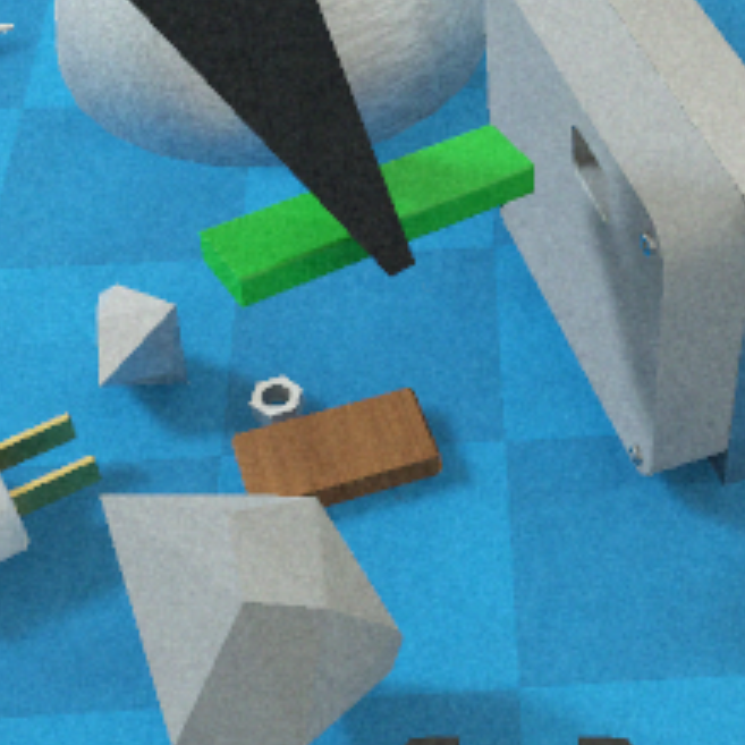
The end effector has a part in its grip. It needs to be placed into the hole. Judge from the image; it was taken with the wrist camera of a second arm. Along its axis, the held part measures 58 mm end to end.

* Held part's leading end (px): (511, 158)
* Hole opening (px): (590, 173)
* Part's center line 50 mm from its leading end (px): (262, 253)
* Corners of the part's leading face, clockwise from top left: (489, 121), (535, 165), (533, 195), (488, 151)
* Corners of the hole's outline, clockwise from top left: (572, 122), (609, 183), (608, 226), (571, 165)
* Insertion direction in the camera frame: [0.93, -0.28, 0.23]
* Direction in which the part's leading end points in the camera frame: [0.81, -0.39, 0.44]
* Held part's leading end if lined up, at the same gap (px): (520, 191)
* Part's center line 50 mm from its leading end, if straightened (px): (238, 227)
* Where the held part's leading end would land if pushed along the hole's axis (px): (580, 140)
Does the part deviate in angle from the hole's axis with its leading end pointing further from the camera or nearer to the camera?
Further
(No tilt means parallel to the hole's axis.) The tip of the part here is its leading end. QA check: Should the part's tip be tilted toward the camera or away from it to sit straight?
The tip should be tilted 14° toward the camera.
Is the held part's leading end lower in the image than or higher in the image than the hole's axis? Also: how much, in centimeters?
Higher, 0.62 cm
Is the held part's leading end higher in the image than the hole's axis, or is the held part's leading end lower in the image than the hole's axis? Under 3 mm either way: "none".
Higher
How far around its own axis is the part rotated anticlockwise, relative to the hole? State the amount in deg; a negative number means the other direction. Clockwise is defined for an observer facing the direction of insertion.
0
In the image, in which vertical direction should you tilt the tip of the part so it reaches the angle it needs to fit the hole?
Down
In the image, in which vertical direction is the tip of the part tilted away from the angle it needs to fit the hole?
Up
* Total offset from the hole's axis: 0.62 cm
